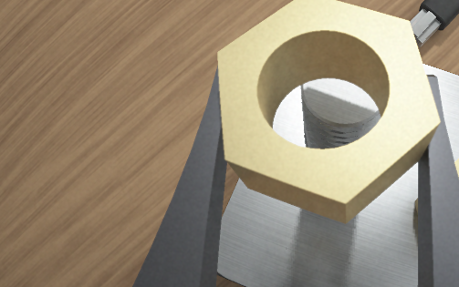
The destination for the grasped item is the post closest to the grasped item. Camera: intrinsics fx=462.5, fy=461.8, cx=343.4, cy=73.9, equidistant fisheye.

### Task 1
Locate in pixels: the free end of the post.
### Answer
[344, 85]

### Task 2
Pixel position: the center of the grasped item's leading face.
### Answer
[327, 127]

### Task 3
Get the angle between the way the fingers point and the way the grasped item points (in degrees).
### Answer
90.1

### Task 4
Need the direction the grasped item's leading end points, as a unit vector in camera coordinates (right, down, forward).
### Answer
[0.01, 0.48, 0.88]

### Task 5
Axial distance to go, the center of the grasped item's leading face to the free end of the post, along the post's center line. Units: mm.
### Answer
11 mm

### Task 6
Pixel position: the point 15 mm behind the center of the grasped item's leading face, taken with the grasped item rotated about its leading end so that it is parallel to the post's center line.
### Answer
[328, 98]

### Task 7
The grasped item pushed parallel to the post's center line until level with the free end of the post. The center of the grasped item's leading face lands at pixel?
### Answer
[326, 144]

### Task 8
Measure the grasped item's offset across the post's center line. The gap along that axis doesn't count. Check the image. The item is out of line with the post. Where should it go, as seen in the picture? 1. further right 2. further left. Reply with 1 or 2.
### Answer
1

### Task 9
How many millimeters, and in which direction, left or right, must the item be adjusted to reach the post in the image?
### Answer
3 mm, right

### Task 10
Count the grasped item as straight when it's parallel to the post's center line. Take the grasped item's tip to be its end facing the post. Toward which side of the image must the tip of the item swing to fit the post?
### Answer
Left

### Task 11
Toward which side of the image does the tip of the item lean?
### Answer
Right

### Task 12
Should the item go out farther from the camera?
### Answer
Yes

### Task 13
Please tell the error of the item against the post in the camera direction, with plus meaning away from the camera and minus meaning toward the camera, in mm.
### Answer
-17 mm

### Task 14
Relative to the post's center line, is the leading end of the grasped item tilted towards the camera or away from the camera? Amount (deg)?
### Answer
0.0°
